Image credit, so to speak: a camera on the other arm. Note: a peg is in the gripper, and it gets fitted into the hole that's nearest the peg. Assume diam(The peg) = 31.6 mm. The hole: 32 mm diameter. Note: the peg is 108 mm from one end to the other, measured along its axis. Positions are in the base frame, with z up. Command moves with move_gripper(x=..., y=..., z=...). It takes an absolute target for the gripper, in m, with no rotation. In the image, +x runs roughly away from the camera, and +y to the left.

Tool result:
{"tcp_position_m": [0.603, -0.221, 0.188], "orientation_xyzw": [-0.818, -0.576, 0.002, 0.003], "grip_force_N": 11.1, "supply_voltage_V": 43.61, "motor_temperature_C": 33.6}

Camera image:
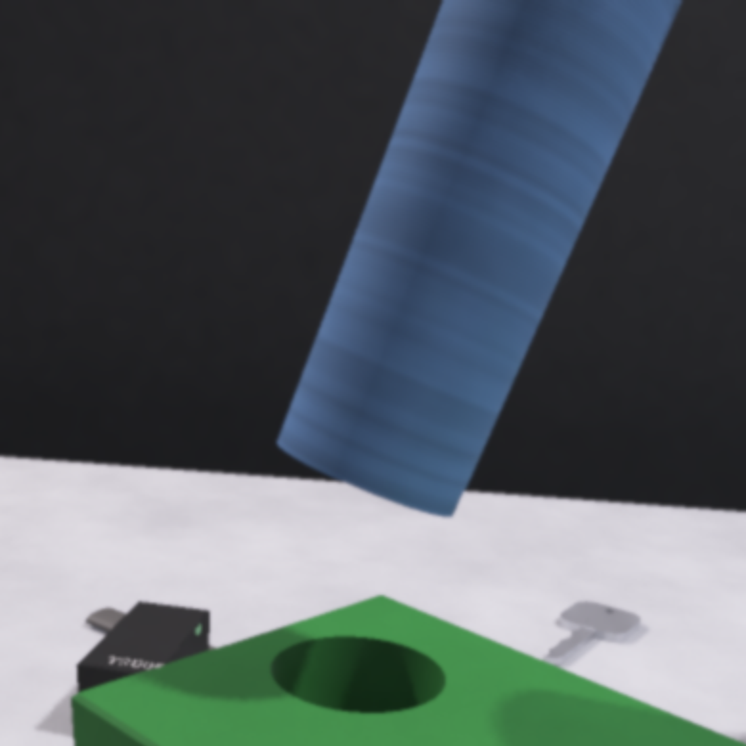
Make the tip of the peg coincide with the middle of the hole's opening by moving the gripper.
move_gripper(x=0.603, y=-0.222, z=0.152)

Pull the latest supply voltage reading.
43.61 V

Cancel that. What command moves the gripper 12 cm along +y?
move_gripper(x=0.603, y=-0.101, z=0.188)
